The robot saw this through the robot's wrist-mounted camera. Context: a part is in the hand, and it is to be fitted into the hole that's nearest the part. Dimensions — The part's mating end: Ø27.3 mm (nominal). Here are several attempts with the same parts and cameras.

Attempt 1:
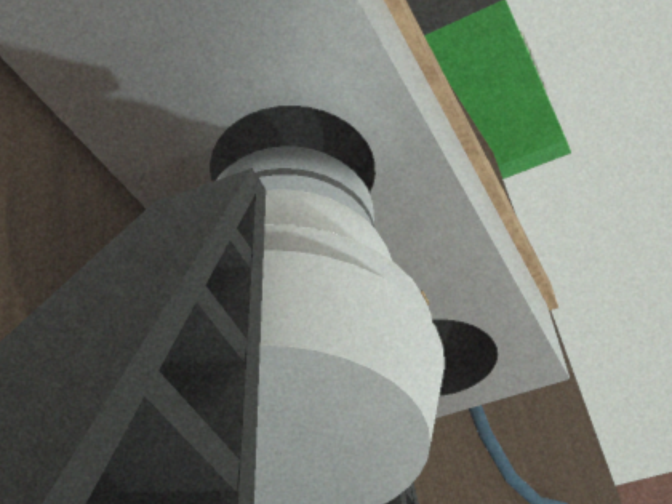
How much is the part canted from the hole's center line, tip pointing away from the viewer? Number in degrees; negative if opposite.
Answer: +3
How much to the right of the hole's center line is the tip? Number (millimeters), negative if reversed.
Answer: 0.0
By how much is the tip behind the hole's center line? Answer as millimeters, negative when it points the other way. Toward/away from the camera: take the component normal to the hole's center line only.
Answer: +2.8
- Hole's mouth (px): (293, 173)

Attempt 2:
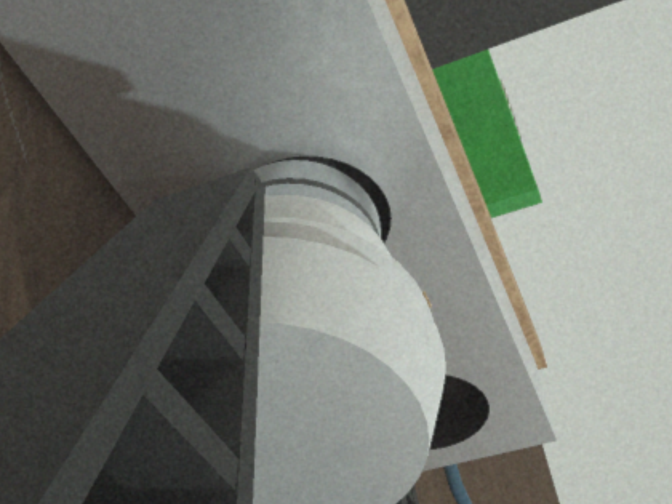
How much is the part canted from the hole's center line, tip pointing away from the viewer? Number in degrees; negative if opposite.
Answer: +6
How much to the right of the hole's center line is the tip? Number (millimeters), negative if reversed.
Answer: -1.7
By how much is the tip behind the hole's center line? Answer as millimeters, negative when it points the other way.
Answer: -1.0
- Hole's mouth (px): (309, 221)

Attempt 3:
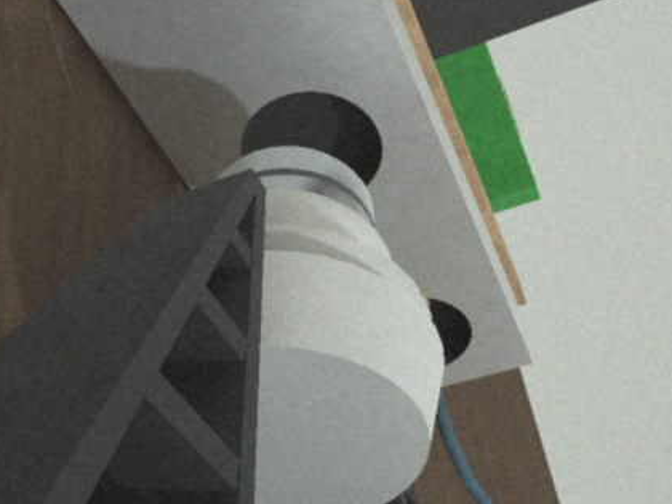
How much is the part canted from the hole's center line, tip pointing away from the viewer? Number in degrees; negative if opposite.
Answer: 0
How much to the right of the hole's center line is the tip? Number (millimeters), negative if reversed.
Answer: -3.1
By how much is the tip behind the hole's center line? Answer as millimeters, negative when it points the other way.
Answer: -5.5
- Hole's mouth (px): (311, 152)

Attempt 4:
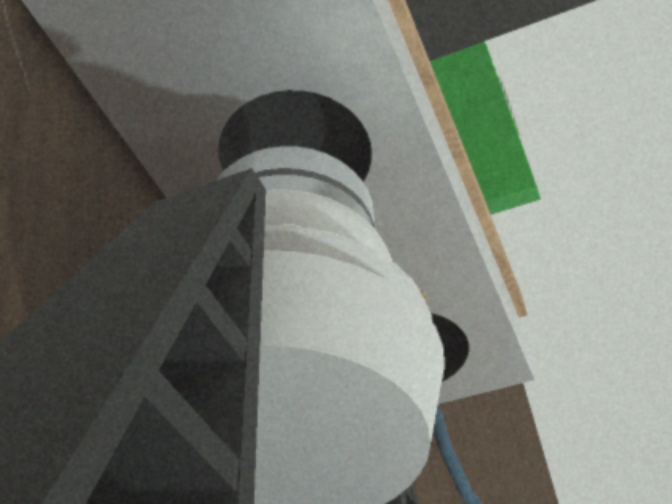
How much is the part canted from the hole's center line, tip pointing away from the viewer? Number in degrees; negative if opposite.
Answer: 0
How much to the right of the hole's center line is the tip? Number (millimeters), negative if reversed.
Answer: 0.0
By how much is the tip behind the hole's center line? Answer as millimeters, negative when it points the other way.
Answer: 0.0
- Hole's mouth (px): (295, 155)
